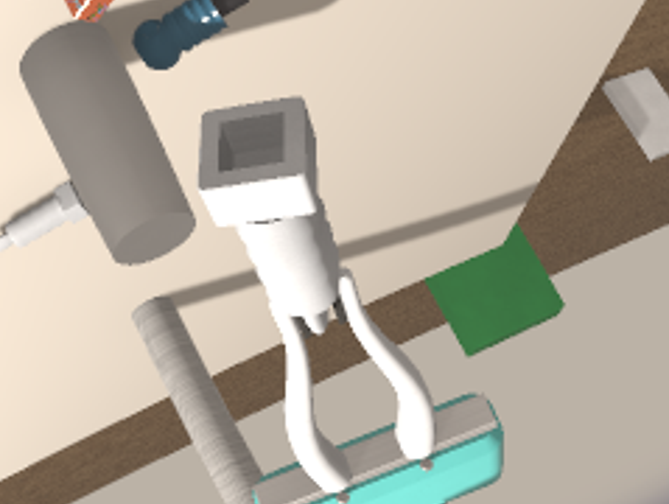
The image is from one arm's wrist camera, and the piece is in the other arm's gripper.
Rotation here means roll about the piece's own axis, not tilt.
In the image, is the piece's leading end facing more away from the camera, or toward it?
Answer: Toward
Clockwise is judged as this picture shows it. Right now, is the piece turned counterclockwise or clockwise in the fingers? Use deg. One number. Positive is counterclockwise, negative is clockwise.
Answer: -18
